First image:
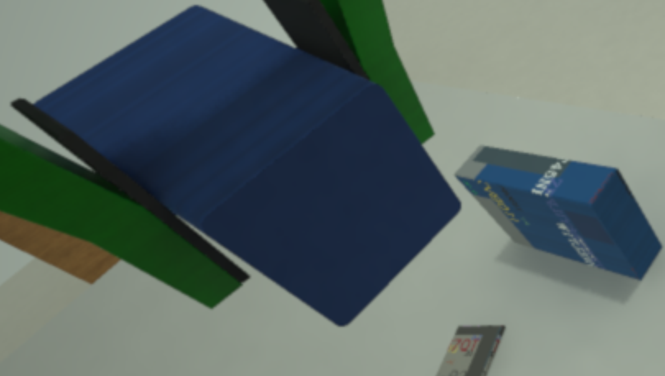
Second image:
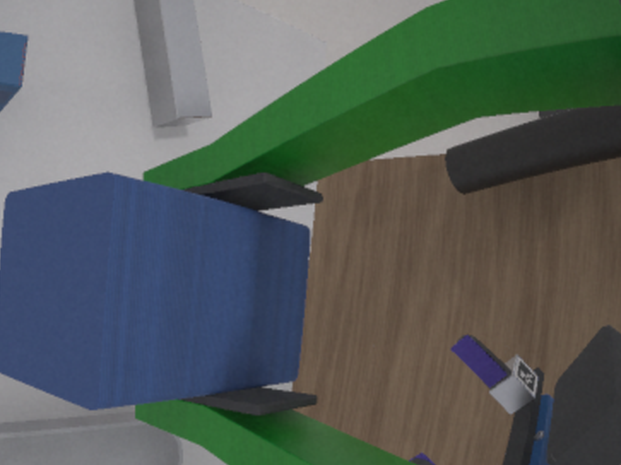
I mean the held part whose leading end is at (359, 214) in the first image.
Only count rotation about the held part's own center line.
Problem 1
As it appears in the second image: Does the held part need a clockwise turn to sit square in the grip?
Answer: no
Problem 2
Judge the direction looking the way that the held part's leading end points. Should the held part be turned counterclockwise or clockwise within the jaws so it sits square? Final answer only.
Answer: counterclockwise
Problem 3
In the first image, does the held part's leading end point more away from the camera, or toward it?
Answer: toward
